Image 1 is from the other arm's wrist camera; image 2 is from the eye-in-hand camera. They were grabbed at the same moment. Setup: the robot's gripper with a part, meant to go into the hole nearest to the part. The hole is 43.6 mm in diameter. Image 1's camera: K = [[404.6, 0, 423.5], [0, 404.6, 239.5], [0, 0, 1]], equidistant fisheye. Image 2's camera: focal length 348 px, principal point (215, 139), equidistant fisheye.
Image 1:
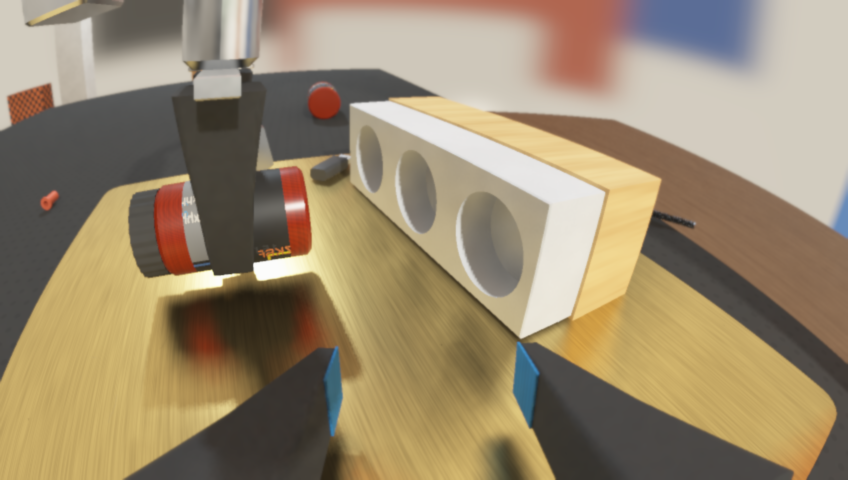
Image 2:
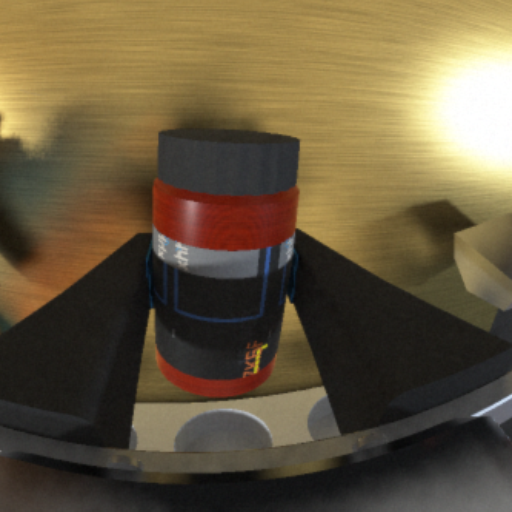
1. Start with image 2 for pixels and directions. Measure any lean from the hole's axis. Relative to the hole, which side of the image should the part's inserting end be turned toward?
Right
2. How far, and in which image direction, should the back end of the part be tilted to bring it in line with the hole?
7° to the left
